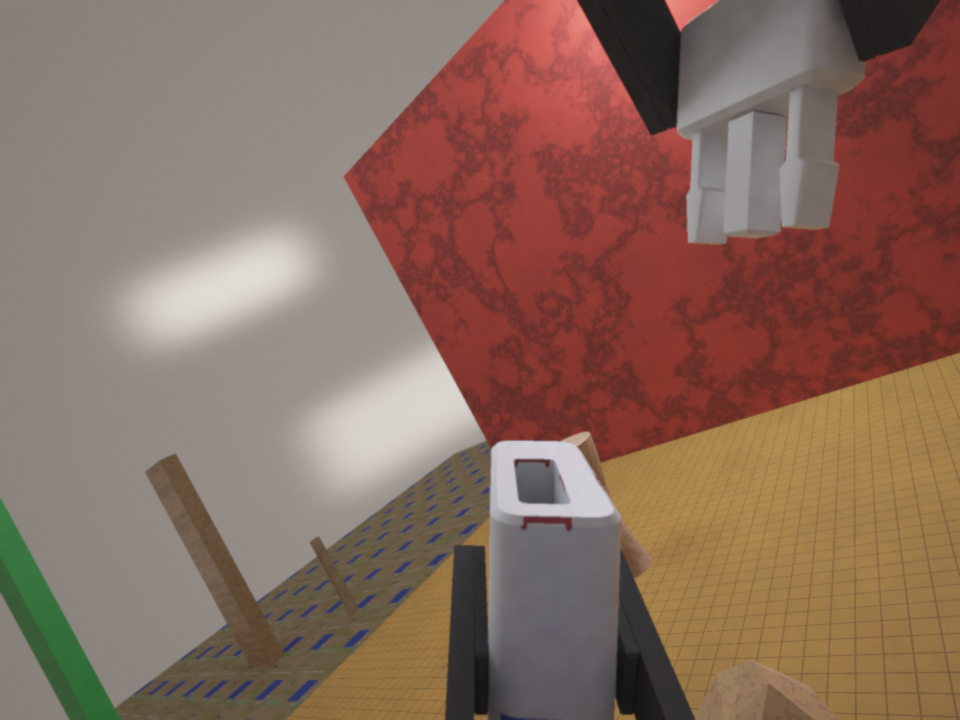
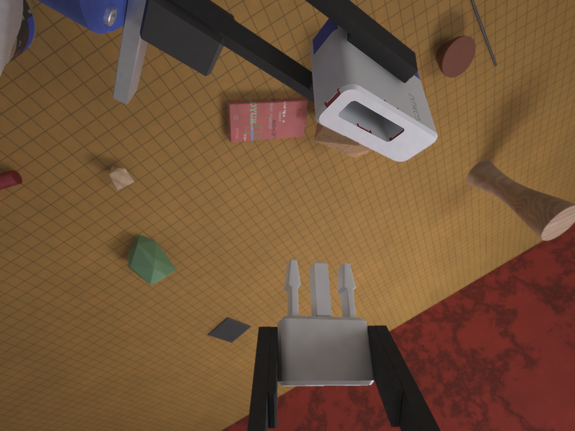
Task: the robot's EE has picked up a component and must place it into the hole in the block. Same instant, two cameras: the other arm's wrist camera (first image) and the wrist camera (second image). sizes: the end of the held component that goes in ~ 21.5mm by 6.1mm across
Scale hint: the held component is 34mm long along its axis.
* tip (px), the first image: [751, 235]
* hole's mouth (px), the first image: [538, 478]
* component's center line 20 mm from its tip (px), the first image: [759, 91]
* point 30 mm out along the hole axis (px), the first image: [542, 280]
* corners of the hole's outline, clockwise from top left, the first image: [513, 458], [554, 458], [572, 504], [518, 503]
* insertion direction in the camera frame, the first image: [-0.01, 1.00, 0.09]
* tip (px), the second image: [318, 265]
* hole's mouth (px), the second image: [372, 122]
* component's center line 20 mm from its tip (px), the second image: [322, 331]
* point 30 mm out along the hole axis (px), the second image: [388, 208]
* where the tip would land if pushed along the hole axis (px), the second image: [312, 171]
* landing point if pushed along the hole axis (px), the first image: [737, 483]
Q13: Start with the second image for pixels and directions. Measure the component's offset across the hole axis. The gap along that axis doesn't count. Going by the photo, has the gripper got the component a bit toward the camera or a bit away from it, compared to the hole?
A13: A bit away from the camera, 20 mm.
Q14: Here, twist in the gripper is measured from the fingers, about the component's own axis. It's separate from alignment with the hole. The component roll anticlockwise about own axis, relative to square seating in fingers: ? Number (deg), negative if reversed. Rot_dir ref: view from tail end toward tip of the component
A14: -11
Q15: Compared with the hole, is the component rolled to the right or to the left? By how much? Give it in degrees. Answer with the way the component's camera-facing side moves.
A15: 22° left
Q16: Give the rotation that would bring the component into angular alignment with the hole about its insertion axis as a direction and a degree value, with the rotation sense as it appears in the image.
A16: clockwise 22 deg
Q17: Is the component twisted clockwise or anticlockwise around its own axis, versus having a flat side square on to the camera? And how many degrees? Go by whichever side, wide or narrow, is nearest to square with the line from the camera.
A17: 18° clockwise
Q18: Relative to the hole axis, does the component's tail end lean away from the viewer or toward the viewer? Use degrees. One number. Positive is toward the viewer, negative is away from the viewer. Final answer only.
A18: 0
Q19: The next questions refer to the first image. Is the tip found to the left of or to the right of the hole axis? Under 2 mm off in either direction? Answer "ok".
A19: right
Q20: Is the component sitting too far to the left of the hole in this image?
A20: No
